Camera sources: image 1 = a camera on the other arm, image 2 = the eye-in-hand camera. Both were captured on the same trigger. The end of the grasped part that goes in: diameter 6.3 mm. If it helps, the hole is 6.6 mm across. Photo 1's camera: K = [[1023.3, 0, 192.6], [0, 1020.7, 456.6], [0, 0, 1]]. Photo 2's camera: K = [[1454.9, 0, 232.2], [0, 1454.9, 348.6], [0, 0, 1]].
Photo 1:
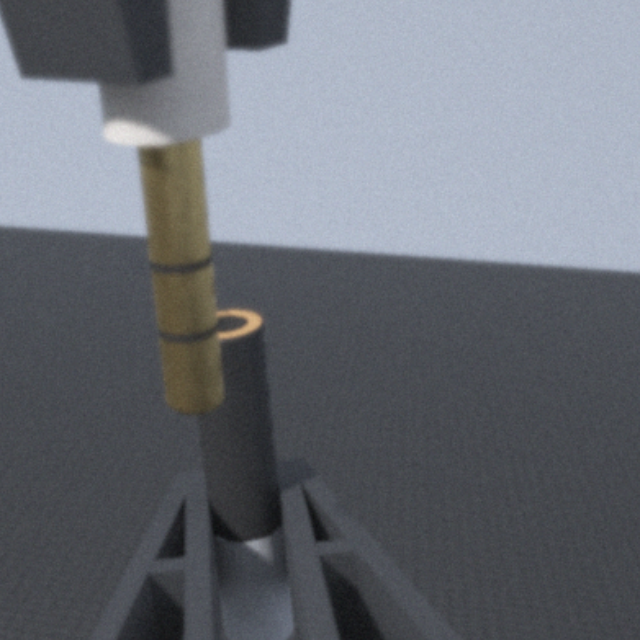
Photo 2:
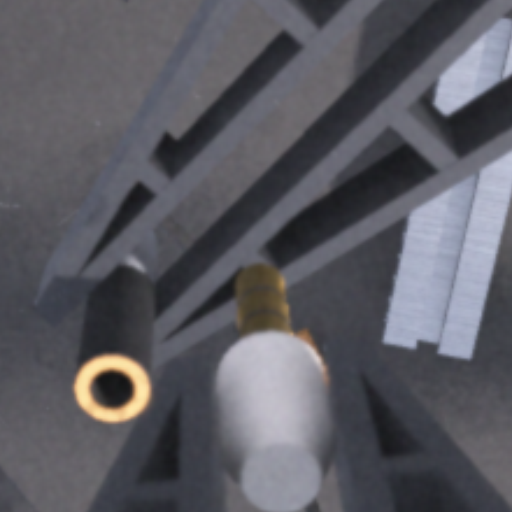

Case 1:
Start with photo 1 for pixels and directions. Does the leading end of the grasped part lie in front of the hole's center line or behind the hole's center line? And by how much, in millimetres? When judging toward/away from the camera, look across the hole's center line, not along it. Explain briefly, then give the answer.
Photo 1: leading end at (196, 406), hole at (223, 324)
Photo 2: leading end at (259, 283), hole at (112, 389)
Let g be the gap along the axis, d the offset away from photo 1's camera, and s the offset to the right in photo 1
s ≈ -4.5 mm
In photo 1 it looks -8.6 mm out along the axis: 0.94 g + 0.35 d + 0.01 s = -8.6
In photo 2 it looks 17.8 mm across the axis (right is positive): -0.56 d - 0.83 s = 17.8
Solving: g = 0.3 mm, d = -25.1 mm
Answer: 25.1 mm in front

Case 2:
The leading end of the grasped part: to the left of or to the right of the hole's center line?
Left

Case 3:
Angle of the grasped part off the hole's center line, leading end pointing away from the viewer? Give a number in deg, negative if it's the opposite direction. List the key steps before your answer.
If it were straight, the grasped part would be seen about 65° from end-on
It's seen about 63° from end-on
Its tail end leans 65 - 63 = 2° toward the viewer, so its leading end points away from the viewer
Answer: 2

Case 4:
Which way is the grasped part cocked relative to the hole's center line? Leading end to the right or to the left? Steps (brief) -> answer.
Leading end at (196, 406)
30 mm back along its center line: (167, 129)
If it were straight, that would be at (158, 128)
The difference has a component of 9.1 px to the right
At about 10.37 px/mm, that's 9.1 / 10.37 = 0.9 mm
Its tail end leans asin(0.9 / 30) = 2° that way, so its leading end points to the left
Answer: Left

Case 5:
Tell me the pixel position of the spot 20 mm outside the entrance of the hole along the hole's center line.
(206, 172)

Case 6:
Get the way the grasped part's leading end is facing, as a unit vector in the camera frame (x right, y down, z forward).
[0.09, 0.87, 0.49]

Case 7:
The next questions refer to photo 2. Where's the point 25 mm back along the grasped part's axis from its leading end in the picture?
(268, 362)

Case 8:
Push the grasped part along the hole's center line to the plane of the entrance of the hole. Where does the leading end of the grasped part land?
(259, 282)

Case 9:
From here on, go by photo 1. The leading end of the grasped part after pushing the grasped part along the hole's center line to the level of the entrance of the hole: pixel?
(196, 408)
